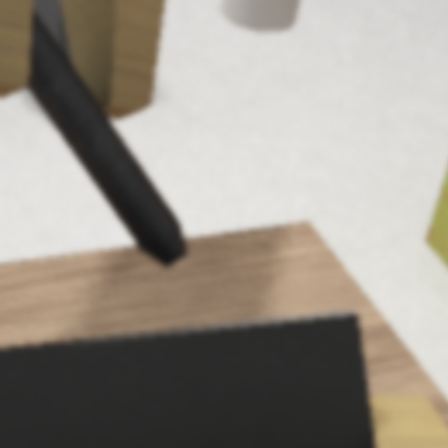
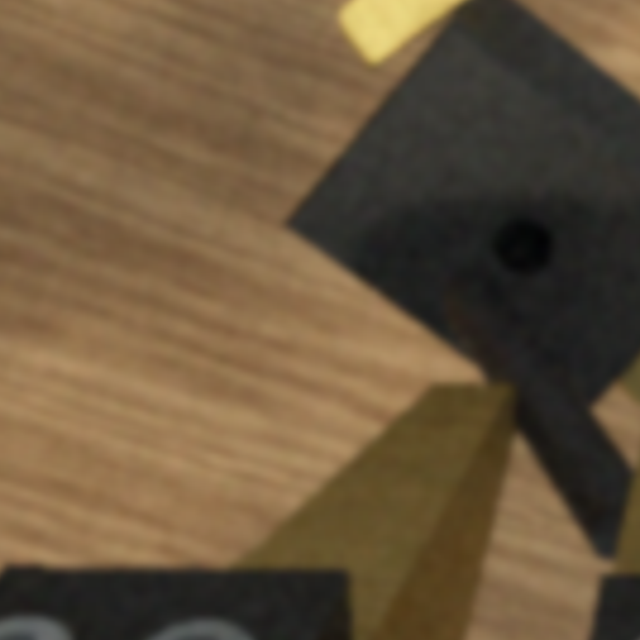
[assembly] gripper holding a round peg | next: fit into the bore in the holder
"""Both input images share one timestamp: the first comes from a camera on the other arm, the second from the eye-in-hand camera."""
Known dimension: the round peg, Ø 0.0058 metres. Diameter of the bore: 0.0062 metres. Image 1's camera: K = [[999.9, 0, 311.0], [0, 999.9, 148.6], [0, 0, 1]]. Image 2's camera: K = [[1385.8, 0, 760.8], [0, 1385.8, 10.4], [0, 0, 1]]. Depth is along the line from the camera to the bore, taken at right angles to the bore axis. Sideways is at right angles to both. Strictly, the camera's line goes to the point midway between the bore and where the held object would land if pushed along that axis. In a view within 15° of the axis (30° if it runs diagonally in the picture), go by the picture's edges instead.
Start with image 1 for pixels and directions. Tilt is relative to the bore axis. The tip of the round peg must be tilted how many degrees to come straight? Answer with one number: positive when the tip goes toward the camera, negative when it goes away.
+17°
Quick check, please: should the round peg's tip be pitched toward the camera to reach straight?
Yes
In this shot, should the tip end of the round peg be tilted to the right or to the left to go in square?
It should be tilted to the left.
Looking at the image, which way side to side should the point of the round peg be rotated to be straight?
Left
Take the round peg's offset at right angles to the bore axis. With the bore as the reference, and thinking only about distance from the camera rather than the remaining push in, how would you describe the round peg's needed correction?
Closer to the camera
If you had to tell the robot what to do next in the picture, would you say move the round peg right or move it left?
I'd say move it left.
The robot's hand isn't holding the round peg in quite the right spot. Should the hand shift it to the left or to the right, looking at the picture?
It should shift it to the left.
